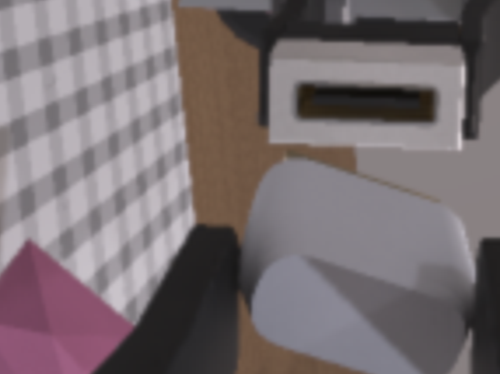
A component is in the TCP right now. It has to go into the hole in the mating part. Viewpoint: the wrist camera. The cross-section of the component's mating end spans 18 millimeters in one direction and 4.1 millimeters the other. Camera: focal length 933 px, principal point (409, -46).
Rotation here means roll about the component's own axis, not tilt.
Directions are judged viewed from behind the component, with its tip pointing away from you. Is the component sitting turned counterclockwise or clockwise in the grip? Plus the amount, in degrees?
18 degrees clockwise
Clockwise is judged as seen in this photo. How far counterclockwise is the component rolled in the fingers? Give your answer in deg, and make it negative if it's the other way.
-18
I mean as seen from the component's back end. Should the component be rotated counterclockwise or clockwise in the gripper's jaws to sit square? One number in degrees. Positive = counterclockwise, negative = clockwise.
18
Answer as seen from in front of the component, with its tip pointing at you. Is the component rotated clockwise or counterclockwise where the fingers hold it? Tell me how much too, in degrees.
18 degrees counterclockwise
